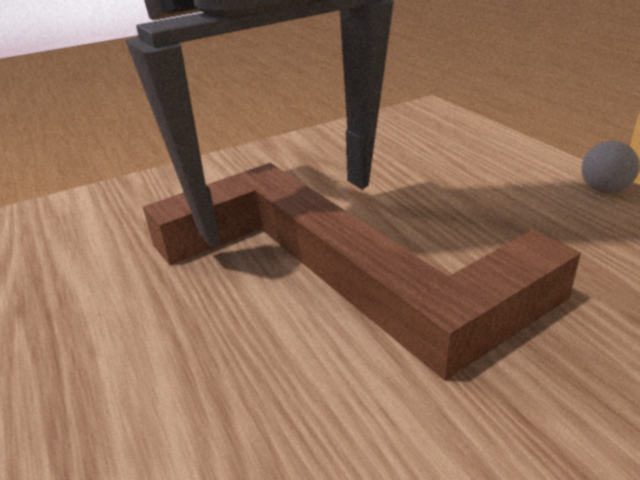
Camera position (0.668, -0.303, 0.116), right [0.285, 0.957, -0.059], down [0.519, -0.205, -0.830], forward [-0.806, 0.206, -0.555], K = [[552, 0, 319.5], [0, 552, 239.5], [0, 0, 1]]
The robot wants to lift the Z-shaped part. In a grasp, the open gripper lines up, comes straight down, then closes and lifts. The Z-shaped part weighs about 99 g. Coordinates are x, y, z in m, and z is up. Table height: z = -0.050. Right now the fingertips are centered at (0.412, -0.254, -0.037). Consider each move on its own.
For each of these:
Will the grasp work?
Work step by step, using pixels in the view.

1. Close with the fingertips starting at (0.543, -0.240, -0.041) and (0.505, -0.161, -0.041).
Open fingertips: (413, 384) and (541, 277)
Their height above the table: 0.009 m
Way in: a finger hits the Z-shaped part at (533, 242).
Answer: No

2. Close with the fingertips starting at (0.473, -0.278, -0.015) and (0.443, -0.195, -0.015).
Open fingertips: (264, 246) and (414, 180)
Their height above the table: 0.035 m
Way in: clear.
Between the pads: nothing. They close 0.010 m short of it.
Answer: No

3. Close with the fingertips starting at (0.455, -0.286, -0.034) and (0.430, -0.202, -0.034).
Open fingertips: (244, 263) and (390, 203)
Their height above the table: 0.016 m
Way in: clear.
The fingers overlap it by 0.009 m from their tips.
Width at the pads: 0.024 m
Once gripped, the pads press on it head-on.
Weight: about 99 g
Center of mass: (339, 248), 0.014 m horizontally from the middle of where it's gripped
The pads can hold that.
Answer: Yes

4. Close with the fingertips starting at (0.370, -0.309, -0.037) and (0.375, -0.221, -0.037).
Open fingertips: (181, 194) and (327, 171)
Their height above the table: 0.013 m
Way in: clear.
The fingers overlap it by 0.012 m from their tips.
They meet a corner or a slope.
That's too steep for friction to hold.
Answer: No

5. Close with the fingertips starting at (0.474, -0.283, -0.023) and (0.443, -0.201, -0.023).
Open fingertips: (255, 263) and (403, 195)
Their height above the table: 0.027 m
Way in: clear.
Between the pads: nothing. They close 0.002 m short of it.
Answer: No
